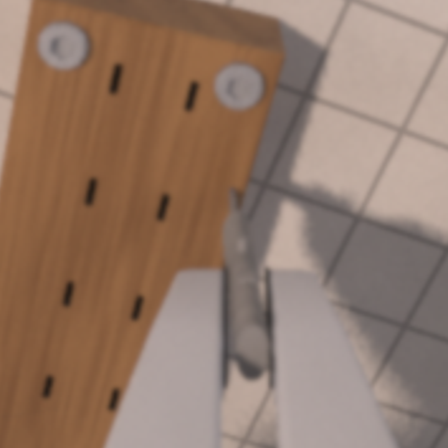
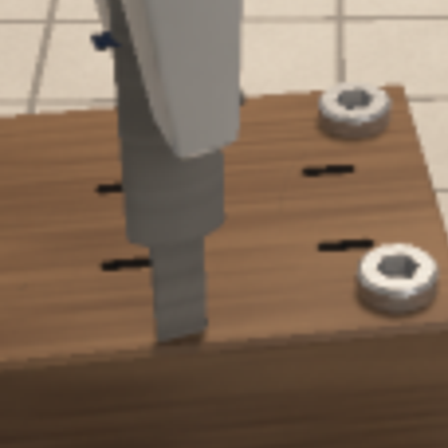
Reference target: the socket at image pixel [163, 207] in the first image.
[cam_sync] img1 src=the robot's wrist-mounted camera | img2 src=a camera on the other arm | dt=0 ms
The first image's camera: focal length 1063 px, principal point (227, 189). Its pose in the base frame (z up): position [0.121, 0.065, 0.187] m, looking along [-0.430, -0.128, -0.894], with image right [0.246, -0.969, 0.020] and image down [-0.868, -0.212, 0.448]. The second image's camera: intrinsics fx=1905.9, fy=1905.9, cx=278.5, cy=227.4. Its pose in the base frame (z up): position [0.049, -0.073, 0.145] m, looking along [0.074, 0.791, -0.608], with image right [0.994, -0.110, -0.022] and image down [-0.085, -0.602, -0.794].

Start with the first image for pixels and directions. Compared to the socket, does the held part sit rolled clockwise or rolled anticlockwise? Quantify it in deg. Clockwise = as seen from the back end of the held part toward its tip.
14° anticlockwise

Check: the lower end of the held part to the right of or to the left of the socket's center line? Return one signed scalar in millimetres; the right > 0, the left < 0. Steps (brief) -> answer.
Tip at (232, 199), socket at (163, 207)
Gap along the axis ≈ 0.2 mm
Pushed straight in, it lands at (232, 199)
Its miss has a component of 68.8 px to the right
Scale that way ≈ 6.67 px/mm
Offset = 68.8 / 6.67 = 10.3 mm
Answer: 10.3

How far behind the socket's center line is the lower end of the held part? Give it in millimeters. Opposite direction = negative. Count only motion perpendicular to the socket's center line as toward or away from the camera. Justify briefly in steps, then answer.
The first image: tip at (232, 199), socket at (163, 207)
The second image: tip at (181, 332), socket at (128, 264)
Let g be the gap along the axis, d the offset away from the first image's camera, and s the offset to the right in the first image
s ≈ 10.3 mm
In the first image it looks -1.9 mm out along the axis: 0.46 g + 0.88 d - 0.06 s = -1.9
In the second image it looks -5.9 mm out along the axis: 0.79 g - 0.13 d - 0.6 s = -5.9
Solving: g = 0.1 mm, d = -1.5 mm
Answer: -1.5

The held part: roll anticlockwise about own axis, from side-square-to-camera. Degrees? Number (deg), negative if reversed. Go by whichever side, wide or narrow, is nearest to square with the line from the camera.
-7

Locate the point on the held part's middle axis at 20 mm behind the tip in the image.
(241, 268)

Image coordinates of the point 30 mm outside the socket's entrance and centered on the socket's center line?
(155, 318)

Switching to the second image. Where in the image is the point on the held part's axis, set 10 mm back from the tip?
(176, 237)

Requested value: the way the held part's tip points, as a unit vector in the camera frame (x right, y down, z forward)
[0.01, 0.77, 0.63]

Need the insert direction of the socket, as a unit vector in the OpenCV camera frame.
[0.02, 0.79, 0.61]

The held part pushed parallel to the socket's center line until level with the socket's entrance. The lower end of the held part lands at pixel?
(181, 334)

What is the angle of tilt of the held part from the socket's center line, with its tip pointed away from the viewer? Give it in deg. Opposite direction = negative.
2

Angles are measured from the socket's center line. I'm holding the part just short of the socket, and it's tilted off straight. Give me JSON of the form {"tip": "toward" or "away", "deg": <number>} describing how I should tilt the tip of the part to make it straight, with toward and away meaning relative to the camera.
{"tip": "toward", "deg": 2}
